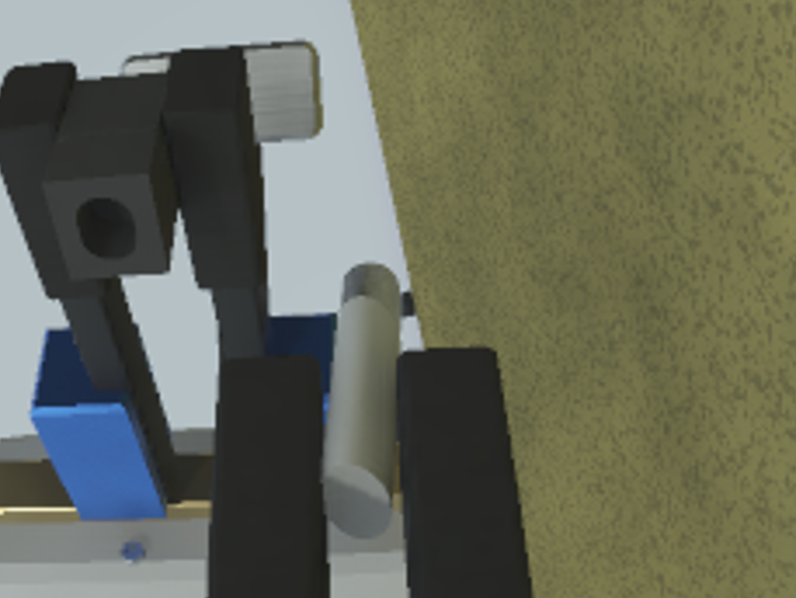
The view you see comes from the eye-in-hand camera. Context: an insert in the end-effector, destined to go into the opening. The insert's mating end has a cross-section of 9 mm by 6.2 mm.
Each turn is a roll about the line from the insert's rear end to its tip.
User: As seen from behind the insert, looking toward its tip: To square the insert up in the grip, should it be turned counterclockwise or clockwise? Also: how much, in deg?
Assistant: clockwise, 7.7°

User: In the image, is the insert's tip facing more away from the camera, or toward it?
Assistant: away
